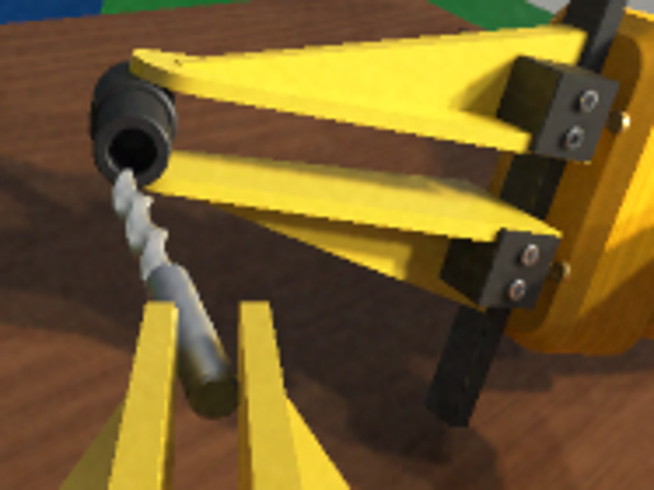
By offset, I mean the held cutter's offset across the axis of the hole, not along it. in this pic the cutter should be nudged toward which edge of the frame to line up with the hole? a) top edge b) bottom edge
a

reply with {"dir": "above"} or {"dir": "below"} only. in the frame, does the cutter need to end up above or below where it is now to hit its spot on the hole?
{"dir": "above"}

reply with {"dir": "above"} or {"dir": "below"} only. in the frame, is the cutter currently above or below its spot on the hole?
{"dir": "below"}

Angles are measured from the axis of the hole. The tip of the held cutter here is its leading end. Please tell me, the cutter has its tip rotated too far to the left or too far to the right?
Too far to the left.

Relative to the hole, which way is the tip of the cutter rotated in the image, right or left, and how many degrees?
Left, 8.3 degrees

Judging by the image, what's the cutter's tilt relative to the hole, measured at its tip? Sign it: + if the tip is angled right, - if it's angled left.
-8.3°

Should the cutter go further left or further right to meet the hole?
right

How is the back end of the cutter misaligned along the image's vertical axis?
Tilted down
